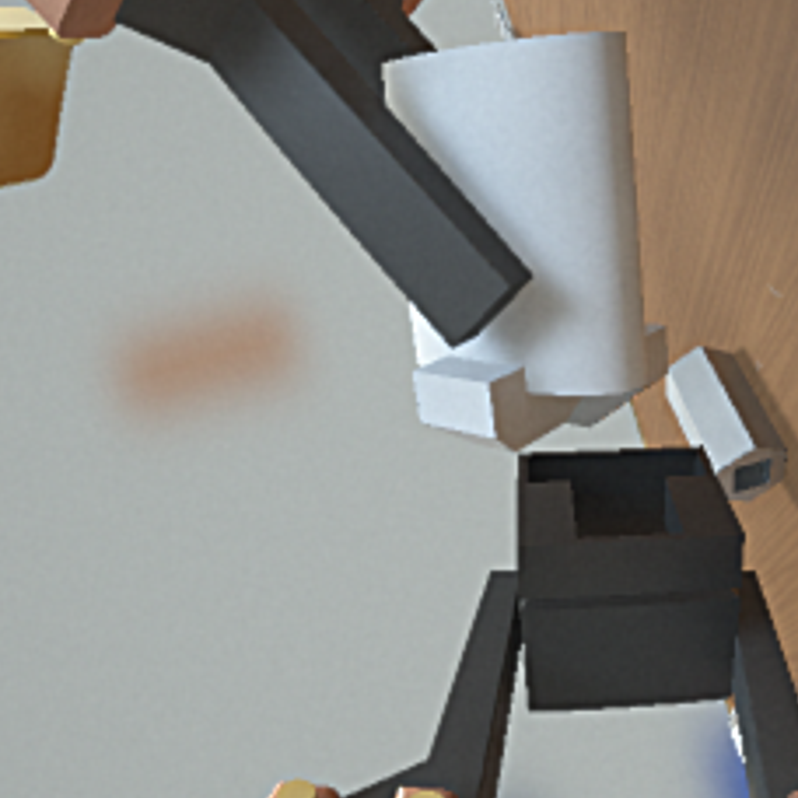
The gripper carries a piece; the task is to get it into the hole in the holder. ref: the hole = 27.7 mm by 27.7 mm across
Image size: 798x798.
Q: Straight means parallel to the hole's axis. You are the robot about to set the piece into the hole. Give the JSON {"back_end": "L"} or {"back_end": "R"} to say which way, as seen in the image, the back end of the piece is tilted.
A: {"back_end": "L"}
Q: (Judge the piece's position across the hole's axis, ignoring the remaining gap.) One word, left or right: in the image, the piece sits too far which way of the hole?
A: left
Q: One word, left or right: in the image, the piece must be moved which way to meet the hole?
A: right
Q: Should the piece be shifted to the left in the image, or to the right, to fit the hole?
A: It should be shifted to the right.
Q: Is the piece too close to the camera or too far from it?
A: Too close
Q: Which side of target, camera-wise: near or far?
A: Near.
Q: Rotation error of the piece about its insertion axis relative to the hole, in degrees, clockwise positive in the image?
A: +38
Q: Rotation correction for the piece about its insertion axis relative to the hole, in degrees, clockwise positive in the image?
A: -38
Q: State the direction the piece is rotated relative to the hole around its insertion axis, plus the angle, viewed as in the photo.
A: clockwise, 38°
